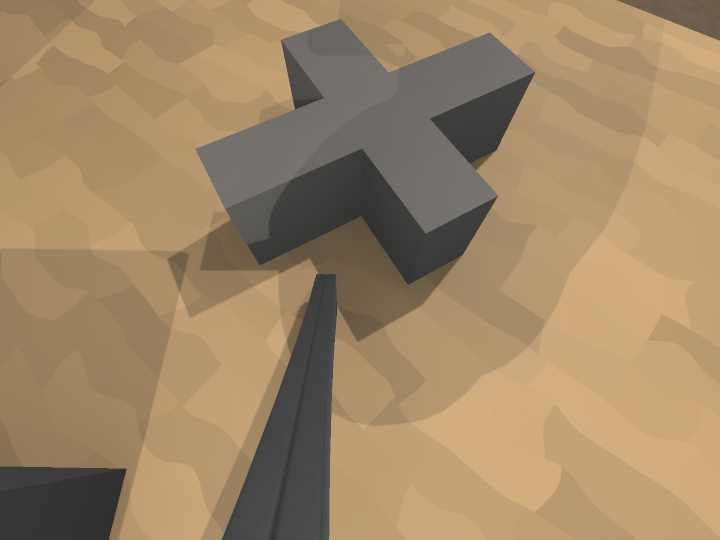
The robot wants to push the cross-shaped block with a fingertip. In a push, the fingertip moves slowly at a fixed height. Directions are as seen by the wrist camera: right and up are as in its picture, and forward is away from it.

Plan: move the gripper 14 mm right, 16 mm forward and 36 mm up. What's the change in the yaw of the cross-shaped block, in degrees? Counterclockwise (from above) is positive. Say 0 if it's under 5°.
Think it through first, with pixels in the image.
The push goes from [327, 291] to [369, 187].
In the image, it goes mostly up.
The center of mass is at [373, 149]. Projected to the push's height, it's at [372, 172].
The push's line passes through the center of mass.
Pushing up, through the center of mass, slides it with almost no turn.
Answer: 0
